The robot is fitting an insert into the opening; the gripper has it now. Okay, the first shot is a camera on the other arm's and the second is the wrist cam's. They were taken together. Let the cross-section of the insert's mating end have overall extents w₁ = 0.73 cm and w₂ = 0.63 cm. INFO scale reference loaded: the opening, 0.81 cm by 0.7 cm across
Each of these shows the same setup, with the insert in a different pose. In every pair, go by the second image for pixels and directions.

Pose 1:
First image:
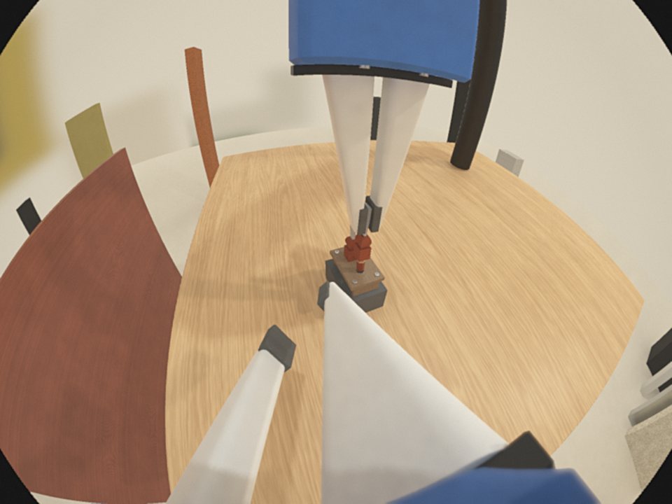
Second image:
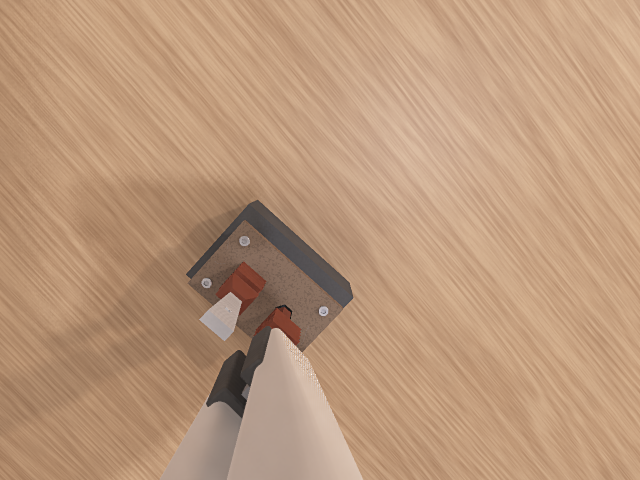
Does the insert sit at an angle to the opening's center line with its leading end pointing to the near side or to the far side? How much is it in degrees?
0°

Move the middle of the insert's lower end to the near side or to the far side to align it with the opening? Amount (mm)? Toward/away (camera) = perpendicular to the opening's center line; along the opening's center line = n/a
0 mm

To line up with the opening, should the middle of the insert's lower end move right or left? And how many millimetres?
0 mm
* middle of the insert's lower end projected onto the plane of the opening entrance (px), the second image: (282, 313)

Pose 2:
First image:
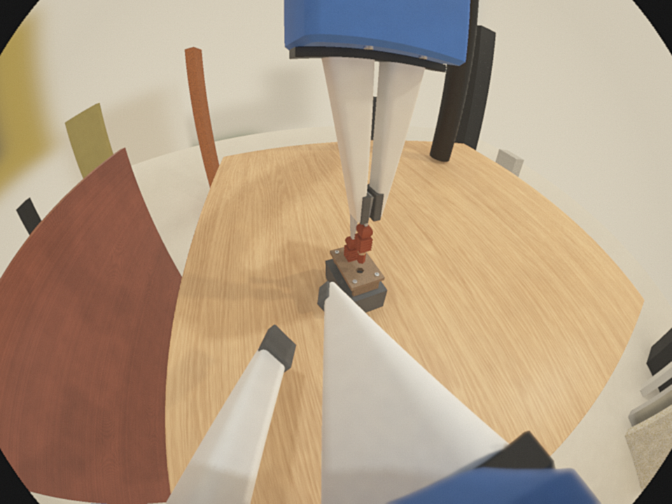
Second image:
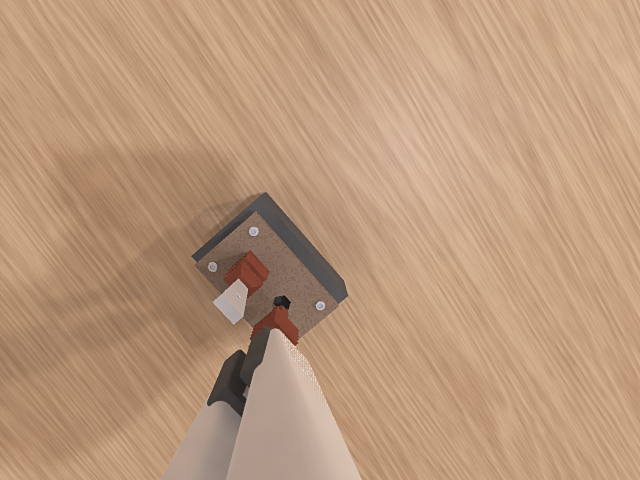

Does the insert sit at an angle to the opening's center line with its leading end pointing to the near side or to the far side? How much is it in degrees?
0°

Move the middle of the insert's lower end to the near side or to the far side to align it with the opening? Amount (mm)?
0 mm

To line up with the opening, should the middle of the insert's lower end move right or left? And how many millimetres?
0 mm
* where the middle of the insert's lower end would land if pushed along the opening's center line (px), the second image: (281, 304)

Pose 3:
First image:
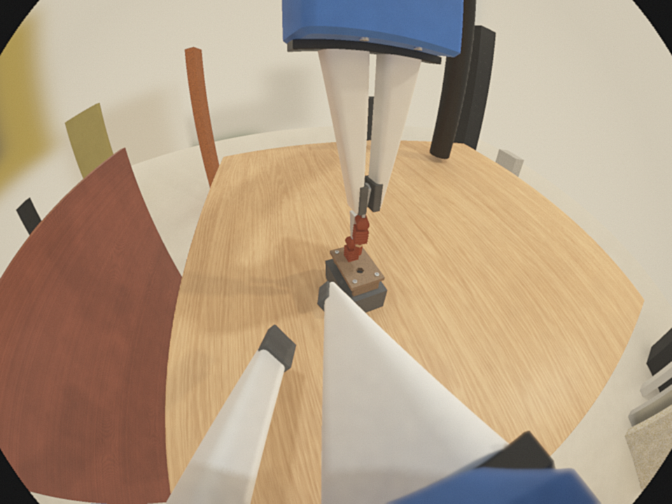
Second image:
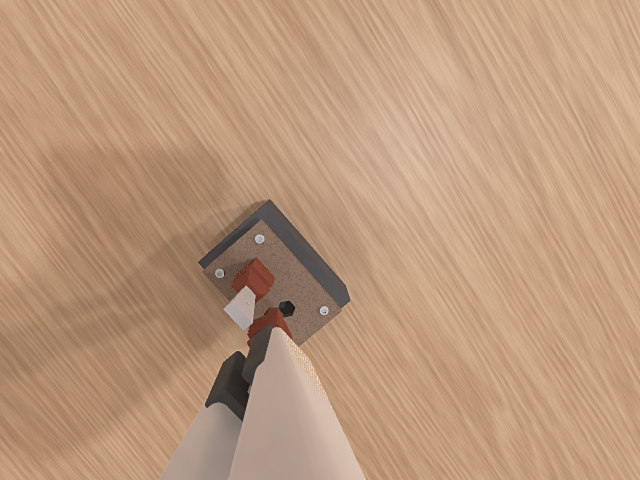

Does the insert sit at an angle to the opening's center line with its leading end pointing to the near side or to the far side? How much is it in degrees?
far side, 1°

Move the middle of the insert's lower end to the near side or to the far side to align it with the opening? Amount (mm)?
far side, 2 mm

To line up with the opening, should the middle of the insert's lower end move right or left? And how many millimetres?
right, 5 mm
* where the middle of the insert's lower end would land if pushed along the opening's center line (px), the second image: (275, 301)

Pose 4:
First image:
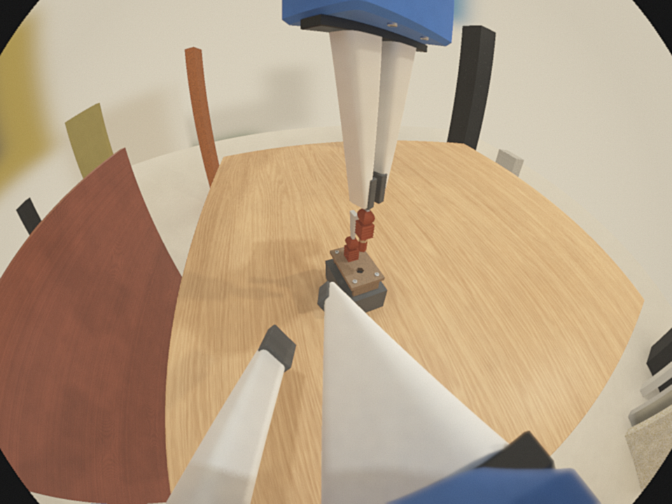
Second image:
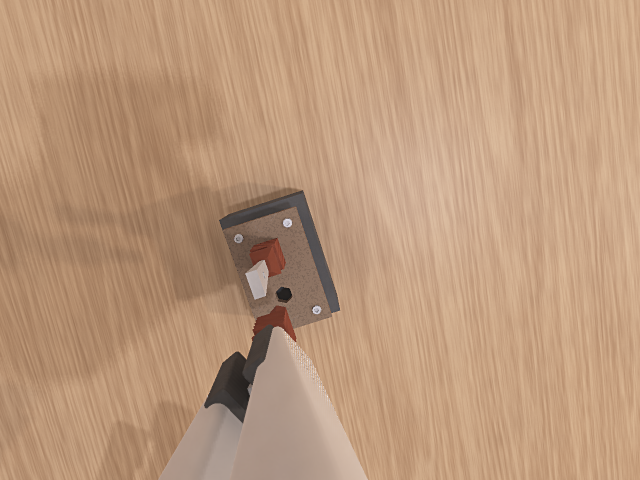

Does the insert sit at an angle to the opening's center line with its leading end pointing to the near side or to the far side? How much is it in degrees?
0°

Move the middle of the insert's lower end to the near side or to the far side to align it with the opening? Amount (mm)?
0 mm

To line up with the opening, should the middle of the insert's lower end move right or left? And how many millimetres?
0 mm
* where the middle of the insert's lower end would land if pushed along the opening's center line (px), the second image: (283, 294)
